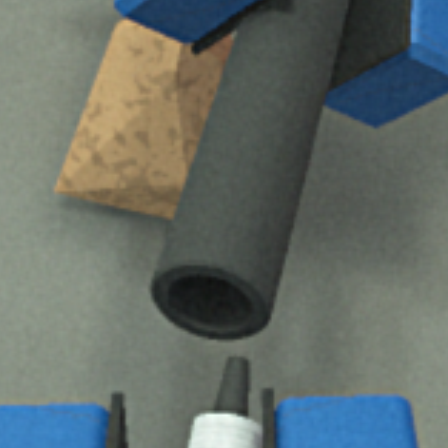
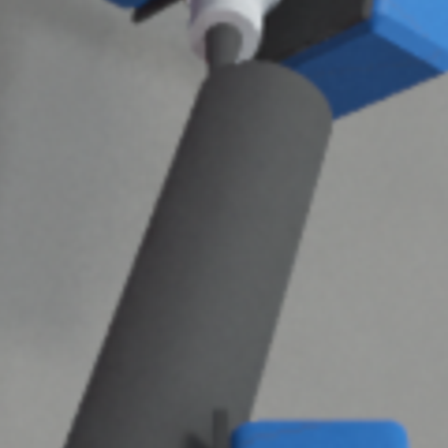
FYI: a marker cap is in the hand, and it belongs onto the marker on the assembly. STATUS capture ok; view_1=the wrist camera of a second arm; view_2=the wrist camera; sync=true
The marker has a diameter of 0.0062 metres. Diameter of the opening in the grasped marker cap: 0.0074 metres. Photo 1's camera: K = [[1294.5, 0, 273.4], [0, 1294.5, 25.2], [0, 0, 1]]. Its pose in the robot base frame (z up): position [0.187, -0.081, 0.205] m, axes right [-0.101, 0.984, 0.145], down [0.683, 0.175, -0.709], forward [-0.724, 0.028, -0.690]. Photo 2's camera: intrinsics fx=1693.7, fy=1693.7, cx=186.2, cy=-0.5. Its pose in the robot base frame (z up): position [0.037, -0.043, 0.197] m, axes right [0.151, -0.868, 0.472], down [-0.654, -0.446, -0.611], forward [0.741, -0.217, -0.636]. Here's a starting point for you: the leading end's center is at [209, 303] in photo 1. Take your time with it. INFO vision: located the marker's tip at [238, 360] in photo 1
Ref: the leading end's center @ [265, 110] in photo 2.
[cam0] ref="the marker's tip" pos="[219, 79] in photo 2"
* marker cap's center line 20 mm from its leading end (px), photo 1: [259, 134]
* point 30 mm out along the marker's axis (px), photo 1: [282, 62]
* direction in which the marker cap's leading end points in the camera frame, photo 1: [-0.20, 0.64, -0.75]
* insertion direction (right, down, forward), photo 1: [-0.12, 0.79, -0.60]
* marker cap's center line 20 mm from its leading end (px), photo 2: [196, 316]
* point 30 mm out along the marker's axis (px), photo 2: [193, 363]
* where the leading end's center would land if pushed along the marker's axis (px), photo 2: [266, 81]
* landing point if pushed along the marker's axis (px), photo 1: [202, 346]

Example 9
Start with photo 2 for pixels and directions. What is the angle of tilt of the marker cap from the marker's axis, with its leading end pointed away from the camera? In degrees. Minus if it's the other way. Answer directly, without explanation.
-8

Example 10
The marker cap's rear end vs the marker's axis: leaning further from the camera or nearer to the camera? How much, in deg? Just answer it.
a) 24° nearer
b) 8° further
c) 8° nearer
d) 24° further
b

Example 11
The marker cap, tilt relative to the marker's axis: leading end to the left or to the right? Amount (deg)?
11° right

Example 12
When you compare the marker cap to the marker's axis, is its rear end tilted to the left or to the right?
left

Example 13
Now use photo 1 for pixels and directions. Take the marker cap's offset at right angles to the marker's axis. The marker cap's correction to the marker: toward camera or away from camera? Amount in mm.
Away from camera, 1.8 mm.

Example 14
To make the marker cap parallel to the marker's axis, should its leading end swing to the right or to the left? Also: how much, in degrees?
6° right
